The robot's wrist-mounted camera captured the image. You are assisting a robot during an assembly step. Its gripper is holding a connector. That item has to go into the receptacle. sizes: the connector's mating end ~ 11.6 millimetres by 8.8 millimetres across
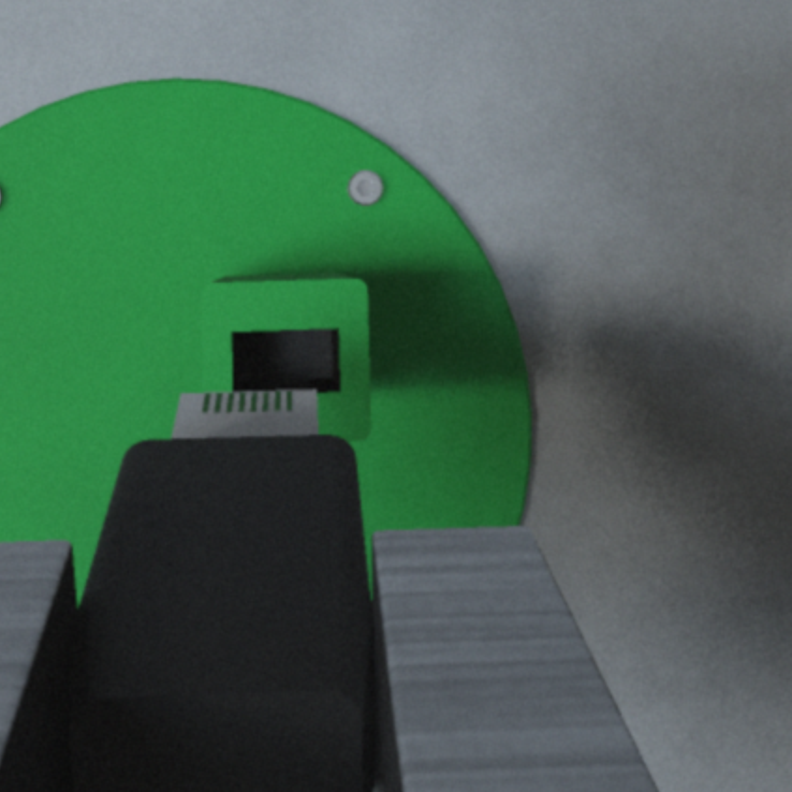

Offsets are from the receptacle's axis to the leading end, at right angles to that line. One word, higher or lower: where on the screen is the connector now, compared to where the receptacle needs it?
lower
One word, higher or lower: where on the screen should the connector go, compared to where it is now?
higher
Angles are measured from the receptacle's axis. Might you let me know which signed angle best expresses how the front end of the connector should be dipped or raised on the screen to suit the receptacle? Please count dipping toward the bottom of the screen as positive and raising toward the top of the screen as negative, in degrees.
+19°
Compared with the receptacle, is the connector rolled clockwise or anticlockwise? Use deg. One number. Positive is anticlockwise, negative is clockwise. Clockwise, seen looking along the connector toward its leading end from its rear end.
0
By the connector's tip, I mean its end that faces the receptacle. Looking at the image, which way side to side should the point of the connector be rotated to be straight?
Left
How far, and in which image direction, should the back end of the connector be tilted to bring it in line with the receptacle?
2° to the right
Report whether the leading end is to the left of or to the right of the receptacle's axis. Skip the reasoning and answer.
Left
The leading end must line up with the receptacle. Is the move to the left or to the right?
Right
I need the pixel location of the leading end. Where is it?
[250, 425]
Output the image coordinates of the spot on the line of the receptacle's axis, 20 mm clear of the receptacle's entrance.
[290, 381]
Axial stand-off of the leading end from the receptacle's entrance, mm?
Hard to tell when looking along the axis: probably 21 to 35 mm. A look from the side would settle it.
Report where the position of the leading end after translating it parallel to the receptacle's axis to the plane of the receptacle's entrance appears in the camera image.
[253, 386]
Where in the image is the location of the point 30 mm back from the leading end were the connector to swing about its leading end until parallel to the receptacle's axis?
[244, 499]
